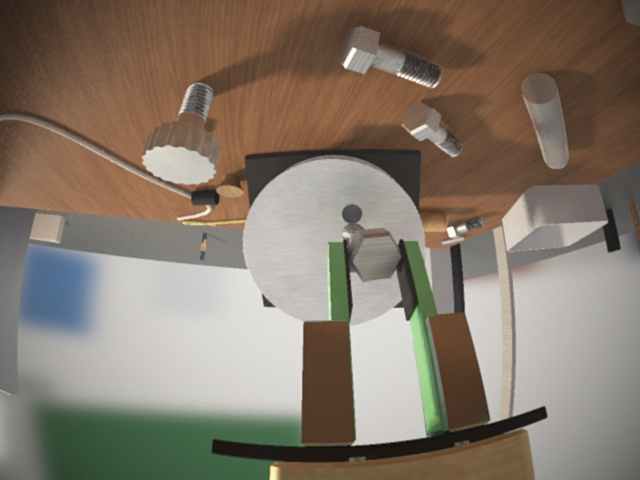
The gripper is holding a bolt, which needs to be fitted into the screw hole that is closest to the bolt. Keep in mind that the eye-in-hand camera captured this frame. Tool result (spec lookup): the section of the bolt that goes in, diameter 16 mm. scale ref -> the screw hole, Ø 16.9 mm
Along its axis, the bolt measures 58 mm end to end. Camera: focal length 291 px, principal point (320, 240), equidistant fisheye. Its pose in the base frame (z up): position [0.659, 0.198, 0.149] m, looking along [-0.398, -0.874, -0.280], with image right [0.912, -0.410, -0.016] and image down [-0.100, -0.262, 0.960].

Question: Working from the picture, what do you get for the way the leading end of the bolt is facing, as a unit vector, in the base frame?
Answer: [-0.46, -0.74, -0.49]
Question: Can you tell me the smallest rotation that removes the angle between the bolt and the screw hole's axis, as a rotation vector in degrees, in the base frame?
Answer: [5, -9, 9]
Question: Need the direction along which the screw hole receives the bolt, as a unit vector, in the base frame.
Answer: [-0.26, -0.75, -0.61]
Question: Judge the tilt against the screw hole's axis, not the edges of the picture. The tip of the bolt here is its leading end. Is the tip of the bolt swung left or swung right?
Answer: It's swung left.
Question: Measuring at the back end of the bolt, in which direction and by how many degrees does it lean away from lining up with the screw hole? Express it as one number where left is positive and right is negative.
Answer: -11°
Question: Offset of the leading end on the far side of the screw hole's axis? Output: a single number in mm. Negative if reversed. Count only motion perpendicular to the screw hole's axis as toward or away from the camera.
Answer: 1.0
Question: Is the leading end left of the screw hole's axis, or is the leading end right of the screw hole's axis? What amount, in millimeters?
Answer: Left, 0.5 mm
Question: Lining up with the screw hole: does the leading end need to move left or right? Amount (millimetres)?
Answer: Right, 0.5 mm
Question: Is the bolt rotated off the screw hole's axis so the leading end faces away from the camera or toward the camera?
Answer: Away
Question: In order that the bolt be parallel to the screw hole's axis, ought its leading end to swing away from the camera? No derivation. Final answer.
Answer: No
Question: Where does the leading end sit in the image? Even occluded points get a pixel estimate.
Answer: (352, 233)
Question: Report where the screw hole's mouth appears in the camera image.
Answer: (352, 214)
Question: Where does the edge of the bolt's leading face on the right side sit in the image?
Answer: (363, 232)
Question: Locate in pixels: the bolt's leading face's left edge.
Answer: (342, 235)
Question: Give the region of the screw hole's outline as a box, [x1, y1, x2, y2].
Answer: [341, 204, 362, 223]
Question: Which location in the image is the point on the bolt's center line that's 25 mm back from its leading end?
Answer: (361, 242)
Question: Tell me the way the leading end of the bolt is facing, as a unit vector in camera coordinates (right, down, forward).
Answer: [-0.10, -0.23, 0.97]
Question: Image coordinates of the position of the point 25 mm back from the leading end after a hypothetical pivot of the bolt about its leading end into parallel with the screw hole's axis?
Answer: (353, 248)
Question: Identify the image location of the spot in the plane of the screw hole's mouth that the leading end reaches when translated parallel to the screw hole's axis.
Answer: (351, 215)
